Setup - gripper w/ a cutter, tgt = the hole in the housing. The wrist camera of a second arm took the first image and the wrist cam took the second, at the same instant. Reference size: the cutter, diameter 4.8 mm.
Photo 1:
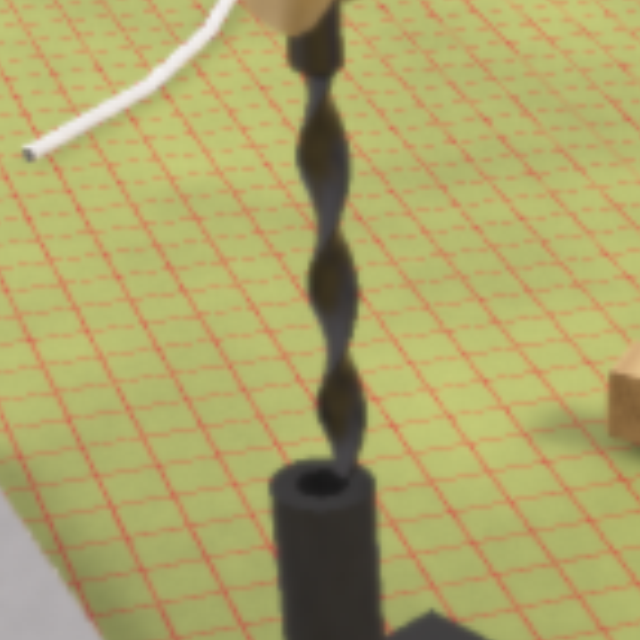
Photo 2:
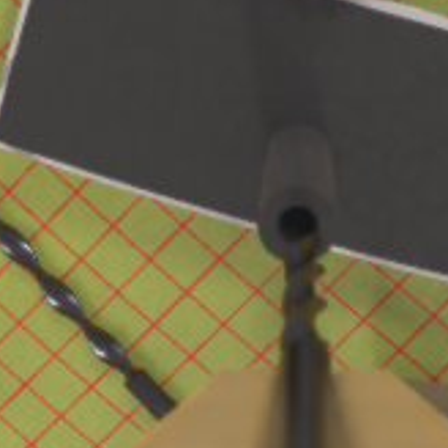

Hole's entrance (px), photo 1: [322, 483]
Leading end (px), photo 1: [345, 464]
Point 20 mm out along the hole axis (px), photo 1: [306, 286]
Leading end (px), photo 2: [304, 246]
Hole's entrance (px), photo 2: [297, 225]
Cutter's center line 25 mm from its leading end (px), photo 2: [304, 315]
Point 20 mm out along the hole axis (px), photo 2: [296, 274]
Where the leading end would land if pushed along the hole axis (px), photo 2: [304, 242]
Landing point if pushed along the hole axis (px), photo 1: [346, 484]

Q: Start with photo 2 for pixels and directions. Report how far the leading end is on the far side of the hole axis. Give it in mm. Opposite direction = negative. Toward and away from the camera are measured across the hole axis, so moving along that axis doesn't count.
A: 2.1

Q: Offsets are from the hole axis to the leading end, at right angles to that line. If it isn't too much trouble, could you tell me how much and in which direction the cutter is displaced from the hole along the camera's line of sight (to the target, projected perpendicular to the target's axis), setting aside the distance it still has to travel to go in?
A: 2.1 mm away from the camera

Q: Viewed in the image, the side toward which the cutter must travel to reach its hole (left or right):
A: Left

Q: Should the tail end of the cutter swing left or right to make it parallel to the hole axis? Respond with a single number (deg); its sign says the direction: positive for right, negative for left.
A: 0

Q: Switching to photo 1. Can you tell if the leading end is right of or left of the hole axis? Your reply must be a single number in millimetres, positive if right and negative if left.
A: 2.3

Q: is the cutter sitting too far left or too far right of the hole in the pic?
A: too far right
